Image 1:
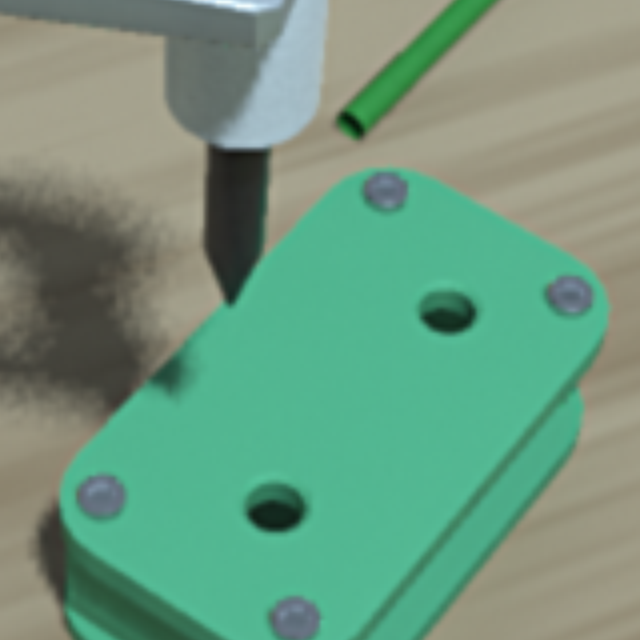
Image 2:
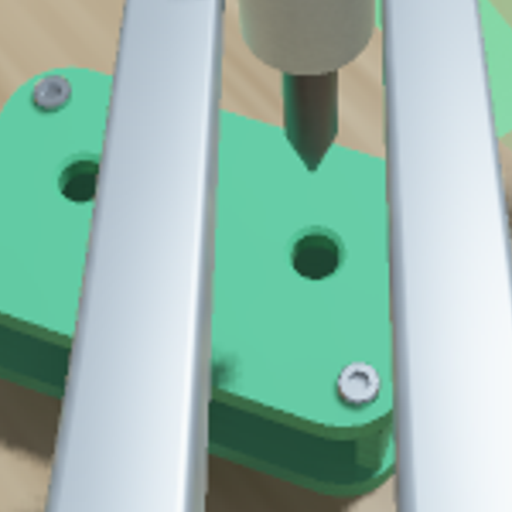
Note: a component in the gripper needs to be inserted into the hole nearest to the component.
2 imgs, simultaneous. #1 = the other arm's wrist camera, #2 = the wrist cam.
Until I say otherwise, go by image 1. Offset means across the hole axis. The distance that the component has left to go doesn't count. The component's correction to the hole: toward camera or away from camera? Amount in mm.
Toward camera, 1.1 mm.
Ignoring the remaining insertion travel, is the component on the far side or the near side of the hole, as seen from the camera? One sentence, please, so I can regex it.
It is on the far side.
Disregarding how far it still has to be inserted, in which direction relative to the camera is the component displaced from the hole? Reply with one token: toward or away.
away
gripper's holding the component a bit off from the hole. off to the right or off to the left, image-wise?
to the left
